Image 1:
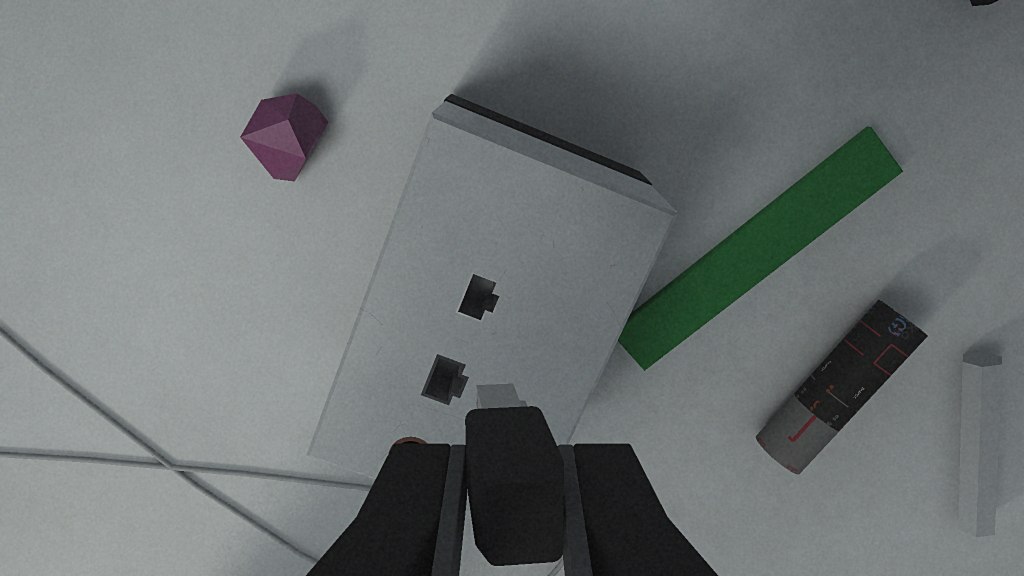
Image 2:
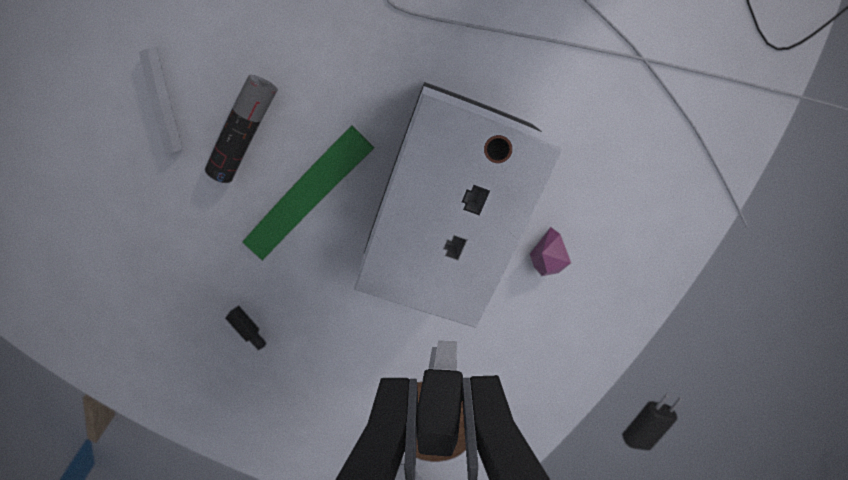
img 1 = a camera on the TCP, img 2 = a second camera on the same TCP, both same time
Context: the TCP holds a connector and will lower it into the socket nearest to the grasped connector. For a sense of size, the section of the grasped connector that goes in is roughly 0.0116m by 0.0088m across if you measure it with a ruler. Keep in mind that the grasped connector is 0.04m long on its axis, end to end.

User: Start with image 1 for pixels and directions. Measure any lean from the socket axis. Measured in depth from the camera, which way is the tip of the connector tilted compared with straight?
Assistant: Away from the camera
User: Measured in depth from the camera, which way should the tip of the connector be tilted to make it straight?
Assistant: Toward the camera
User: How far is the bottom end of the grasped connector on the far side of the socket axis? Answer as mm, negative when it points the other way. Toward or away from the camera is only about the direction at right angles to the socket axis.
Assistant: -4.1
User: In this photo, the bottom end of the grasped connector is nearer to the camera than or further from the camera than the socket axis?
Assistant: nearer
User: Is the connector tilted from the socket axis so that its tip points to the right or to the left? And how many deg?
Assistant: left, 6 degrees
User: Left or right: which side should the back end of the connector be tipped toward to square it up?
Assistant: Left
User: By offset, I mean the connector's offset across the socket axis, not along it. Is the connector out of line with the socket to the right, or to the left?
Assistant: right
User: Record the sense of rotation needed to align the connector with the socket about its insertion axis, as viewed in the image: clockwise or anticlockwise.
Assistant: clockwise
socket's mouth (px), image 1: (477, 297)
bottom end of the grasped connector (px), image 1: (494, 414)
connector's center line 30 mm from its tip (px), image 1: (515, 489)
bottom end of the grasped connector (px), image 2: (447, 352)
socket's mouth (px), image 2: (456, 247)
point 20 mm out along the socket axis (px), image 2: (458, 266)
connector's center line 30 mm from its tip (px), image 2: (438, 419)
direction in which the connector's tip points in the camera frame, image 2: [0.13, -0.49, 0.86]
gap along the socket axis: 79.4 mm
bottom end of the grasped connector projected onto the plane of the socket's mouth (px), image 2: (442, 254)
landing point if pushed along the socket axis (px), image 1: (501, 285)
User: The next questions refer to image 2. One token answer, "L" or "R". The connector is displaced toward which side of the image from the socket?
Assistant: L
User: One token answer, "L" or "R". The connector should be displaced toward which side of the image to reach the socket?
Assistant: R
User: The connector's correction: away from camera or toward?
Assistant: Toward the camera.
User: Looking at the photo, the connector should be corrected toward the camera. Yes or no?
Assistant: Yes
